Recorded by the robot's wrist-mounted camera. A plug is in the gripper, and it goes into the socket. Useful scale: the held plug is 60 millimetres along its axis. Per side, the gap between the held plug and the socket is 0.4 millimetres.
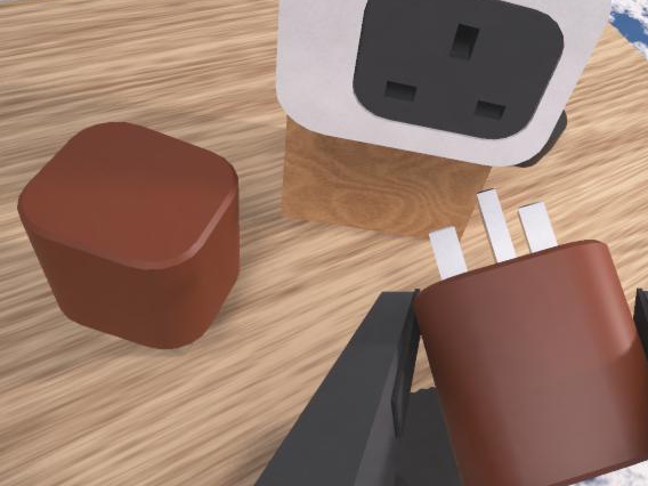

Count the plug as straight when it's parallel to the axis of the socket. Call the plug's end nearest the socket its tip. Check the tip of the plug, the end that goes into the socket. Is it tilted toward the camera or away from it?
Toward the camera
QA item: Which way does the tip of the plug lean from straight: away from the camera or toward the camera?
The tip leans 23° toward the camera.
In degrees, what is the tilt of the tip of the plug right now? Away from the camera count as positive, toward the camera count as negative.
-23°
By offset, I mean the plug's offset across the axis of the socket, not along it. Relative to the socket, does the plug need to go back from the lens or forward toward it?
Forward toward the lens, 16.0 mm.
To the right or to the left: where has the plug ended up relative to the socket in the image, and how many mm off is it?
To the right, 6.0 mm
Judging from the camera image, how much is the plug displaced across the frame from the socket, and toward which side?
6.0 mm toward the right
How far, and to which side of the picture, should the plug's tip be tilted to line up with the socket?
15° to the right
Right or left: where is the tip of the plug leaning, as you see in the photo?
left
